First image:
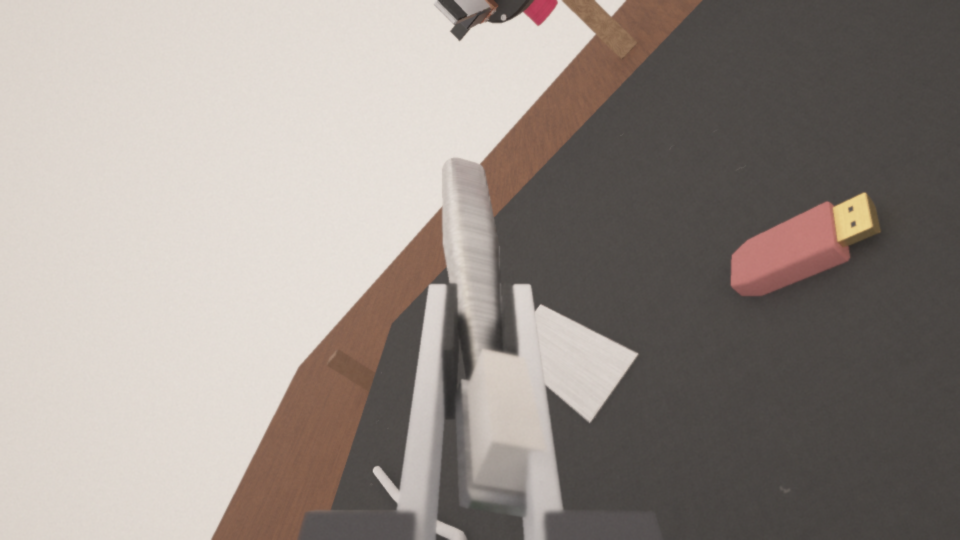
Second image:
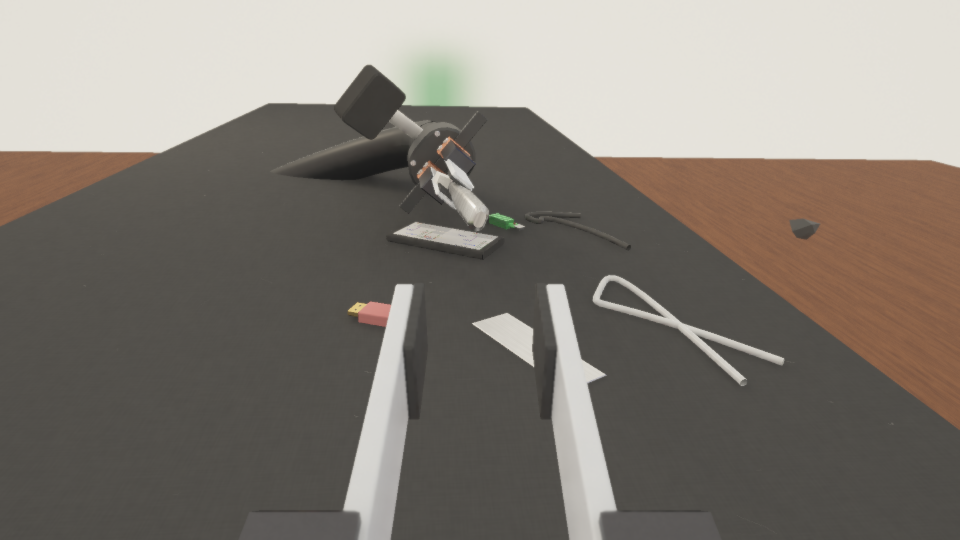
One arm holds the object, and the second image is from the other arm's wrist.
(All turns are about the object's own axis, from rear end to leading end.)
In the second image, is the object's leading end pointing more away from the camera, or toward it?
Toward
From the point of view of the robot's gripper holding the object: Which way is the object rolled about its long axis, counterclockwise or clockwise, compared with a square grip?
Clockwise
